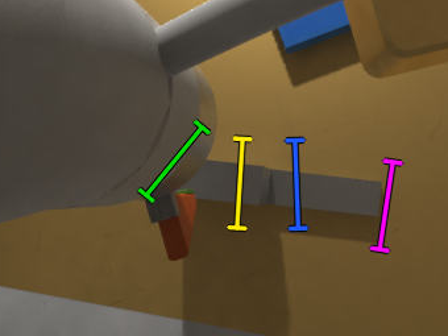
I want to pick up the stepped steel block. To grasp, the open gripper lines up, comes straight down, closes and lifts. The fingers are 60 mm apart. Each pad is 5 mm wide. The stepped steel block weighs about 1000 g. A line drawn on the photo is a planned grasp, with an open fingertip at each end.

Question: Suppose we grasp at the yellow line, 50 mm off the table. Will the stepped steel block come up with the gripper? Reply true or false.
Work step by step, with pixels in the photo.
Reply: Open fingertips: (237, 227) and (242, 138)
Way in: clear.
The fingers overlap it by 14 mm from their tips.
Width at the pads: 25 mm
Once gripped, the pads press on it head-on.
Weight: about 1000 g
Center of mass: (243, 183), 1 mm horizontally from the middle of where it's gripped
The pads can hold that.
Answer: true
